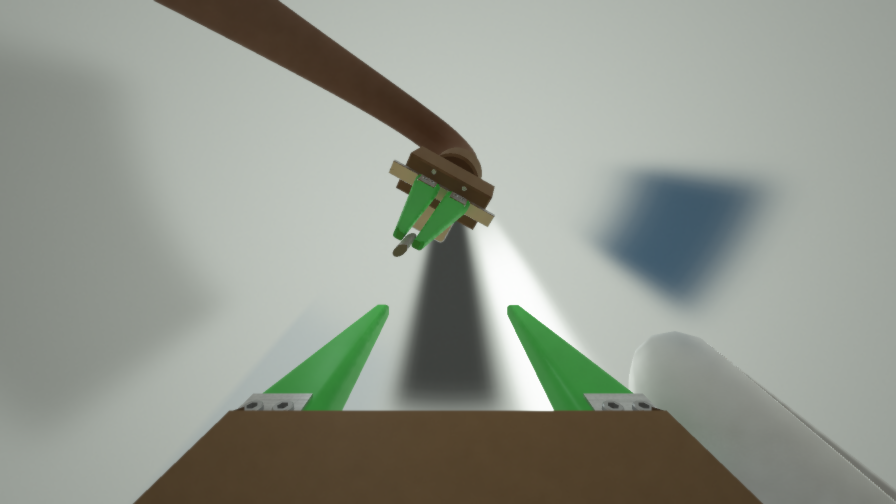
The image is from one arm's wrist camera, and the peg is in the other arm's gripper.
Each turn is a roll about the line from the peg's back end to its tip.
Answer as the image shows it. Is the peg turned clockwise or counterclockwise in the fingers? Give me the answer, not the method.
clockwise

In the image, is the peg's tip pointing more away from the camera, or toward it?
toward

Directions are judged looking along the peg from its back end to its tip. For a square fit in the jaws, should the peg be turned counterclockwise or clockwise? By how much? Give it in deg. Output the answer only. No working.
clockwise, 24.3 degrees
